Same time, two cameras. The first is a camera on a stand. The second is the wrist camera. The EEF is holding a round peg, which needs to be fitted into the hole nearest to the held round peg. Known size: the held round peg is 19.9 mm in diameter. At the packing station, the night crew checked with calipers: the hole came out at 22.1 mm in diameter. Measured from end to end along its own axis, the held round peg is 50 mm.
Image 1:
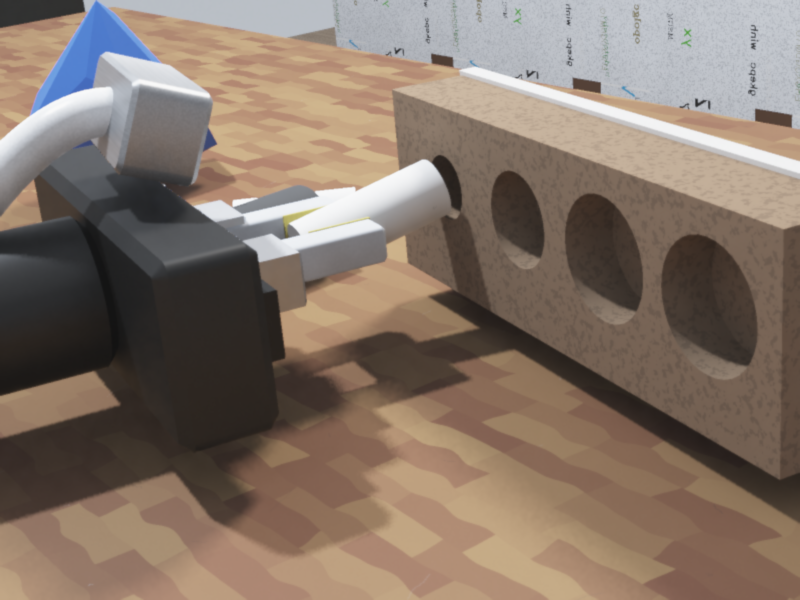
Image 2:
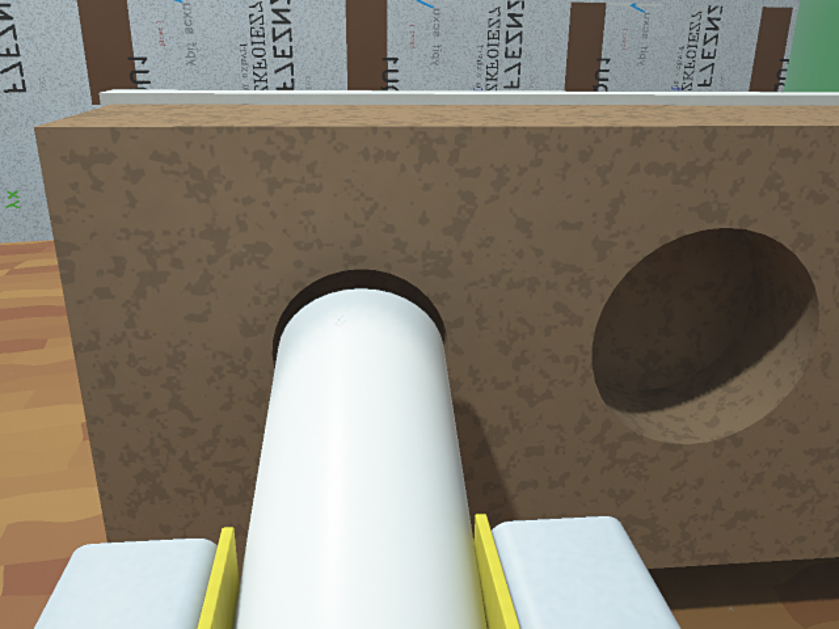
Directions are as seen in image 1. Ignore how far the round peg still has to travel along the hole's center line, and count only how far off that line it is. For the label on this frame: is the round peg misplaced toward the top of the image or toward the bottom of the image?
Top
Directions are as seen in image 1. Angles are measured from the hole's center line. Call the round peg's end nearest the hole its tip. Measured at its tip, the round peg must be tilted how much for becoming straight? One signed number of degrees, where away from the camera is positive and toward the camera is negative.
+6°
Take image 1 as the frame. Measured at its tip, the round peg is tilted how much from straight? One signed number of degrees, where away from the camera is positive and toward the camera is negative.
-6°
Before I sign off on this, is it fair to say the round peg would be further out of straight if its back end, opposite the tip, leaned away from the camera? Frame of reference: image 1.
Yes
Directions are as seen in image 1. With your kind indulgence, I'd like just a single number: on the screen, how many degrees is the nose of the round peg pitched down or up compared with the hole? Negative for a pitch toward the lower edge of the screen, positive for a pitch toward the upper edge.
+12°
